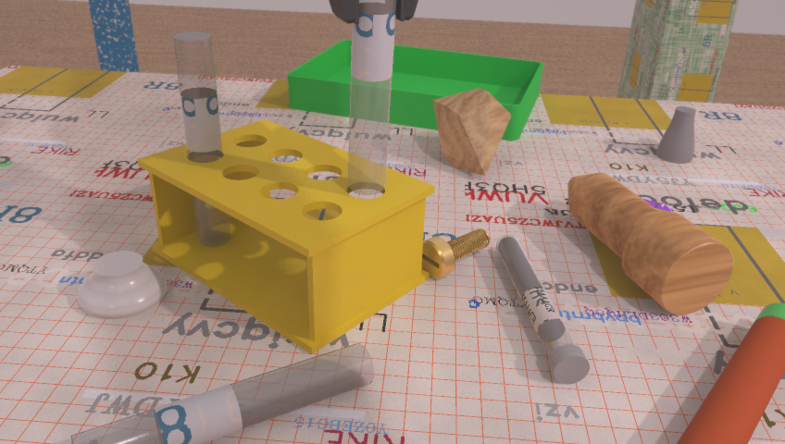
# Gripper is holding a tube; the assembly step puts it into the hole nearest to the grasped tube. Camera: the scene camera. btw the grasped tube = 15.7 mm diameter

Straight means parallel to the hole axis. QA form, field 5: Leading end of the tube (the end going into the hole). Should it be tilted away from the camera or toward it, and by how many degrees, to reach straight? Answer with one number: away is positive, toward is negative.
-4°
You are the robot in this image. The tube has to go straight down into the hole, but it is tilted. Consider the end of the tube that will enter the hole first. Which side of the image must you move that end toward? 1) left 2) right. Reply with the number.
2
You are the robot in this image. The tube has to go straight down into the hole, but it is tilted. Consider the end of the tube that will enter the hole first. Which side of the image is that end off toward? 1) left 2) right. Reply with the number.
1
